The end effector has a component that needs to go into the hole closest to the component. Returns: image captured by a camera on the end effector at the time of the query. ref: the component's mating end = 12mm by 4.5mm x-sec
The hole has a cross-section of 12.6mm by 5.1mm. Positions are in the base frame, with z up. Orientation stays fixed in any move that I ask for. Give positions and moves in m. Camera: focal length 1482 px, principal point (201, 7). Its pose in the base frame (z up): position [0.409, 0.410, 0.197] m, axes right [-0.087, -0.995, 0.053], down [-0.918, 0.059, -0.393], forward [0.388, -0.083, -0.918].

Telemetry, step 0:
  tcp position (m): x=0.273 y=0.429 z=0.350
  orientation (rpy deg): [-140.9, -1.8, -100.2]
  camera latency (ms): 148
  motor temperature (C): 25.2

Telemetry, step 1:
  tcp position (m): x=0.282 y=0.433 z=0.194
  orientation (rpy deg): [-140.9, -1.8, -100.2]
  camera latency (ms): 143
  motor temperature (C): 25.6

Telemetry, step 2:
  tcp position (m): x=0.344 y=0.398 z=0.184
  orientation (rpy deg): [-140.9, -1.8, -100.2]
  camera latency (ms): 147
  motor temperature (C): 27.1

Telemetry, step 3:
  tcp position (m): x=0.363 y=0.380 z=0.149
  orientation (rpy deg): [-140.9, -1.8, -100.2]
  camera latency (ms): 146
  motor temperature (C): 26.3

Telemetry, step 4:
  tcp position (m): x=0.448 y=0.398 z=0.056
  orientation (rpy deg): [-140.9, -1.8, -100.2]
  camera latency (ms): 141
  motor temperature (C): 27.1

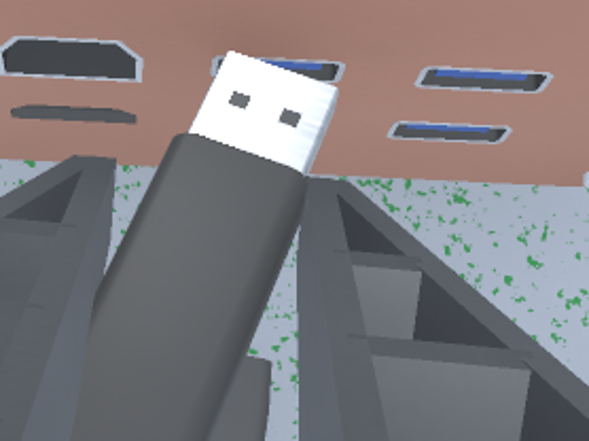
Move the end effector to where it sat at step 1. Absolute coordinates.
x=0.282 y=0.433 z=0.194
